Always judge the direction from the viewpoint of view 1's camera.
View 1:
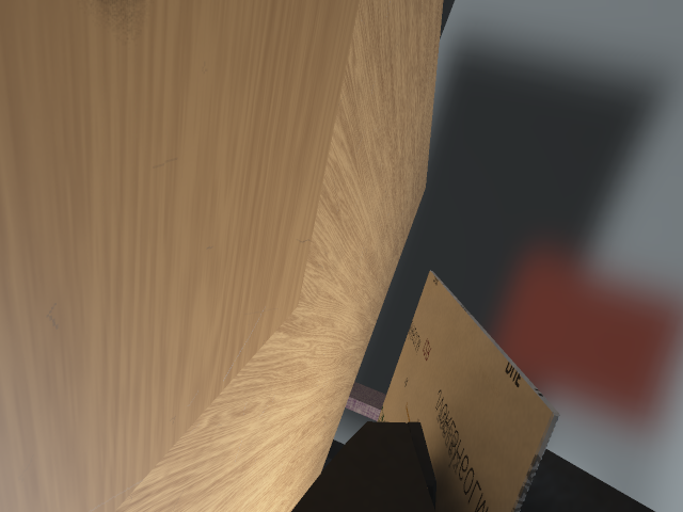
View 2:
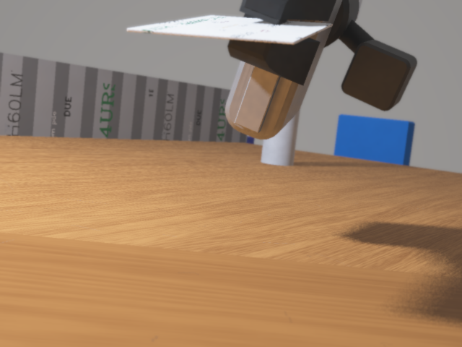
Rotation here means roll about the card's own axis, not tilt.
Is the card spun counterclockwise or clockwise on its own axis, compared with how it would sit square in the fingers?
clockwise
